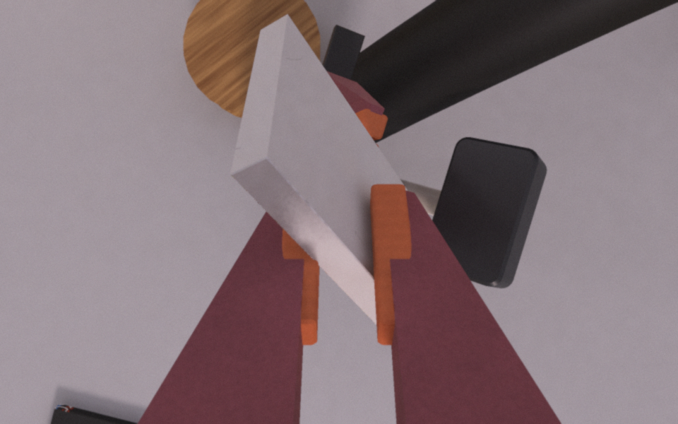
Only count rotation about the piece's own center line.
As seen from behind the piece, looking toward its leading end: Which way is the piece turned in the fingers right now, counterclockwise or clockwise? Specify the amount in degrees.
counterclockwise, 30 degrees
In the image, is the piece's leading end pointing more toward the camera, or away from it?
away
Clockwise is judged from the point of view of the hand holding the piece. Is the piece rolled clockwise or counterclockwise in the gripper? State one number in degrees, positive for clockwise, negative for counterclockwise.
-30
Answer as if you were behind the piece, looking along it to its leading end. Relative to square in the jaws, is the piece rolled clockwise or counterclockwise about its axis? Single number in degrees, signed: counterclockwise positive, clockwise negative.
+30
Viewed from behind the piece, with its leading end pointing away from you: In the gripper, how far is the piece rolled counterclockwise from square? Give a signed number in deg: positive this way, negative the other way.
+30
